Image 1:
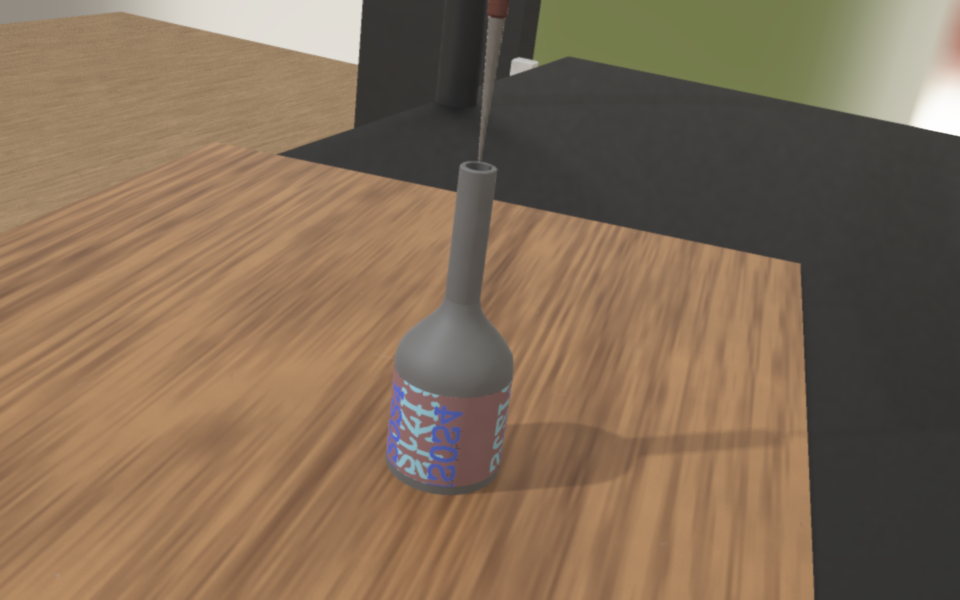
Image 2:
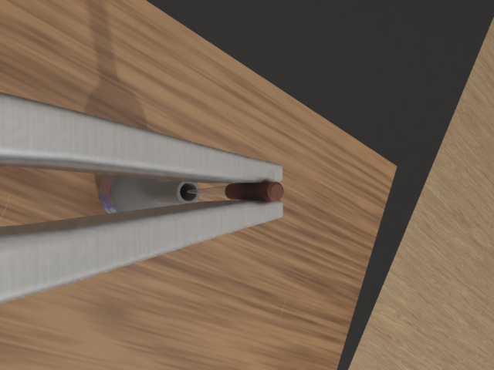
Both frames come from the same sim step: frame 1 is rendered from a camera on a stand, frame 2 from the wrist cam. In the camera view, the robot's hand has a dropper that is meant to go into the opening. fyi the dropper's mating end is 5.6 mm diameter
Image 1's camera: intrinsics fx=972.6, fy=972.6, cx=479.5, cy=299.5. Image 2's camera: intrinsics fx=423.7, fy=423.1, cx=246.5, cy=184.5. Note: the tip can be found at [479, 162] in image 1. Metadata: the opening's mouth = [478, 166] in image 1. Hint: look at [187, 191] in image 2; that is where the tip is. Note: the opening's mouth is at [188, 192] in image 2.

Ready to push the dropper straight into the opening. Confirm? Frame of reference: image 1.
Yes. It's lined up and straight, so push it straight in.
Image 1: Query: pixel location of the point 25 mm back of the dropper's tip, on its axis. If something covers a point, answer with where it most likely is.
[488, 91]
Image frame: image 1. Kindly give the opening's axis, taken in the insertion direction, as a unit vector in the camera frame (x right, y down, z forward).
[-0.12, 0.90, 0.41]
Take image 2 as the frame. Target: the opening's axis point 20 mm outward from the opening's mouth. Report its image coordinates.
[204, 192]
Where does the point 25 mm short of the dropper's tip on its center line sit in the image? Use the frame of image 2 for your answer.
[207, 191]
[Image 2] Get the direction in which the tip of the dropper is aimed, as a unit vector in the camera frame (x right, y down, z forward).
[-0.48, 0.01, 0.87]
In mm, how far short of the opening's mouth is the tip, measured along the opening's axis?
1.3 mm
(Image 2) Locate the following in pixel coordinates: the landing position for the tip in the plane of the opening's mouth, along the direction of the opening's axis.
[186, 191]
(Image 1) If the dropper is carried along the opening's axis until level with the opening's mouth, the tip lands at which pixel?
[479, 165]
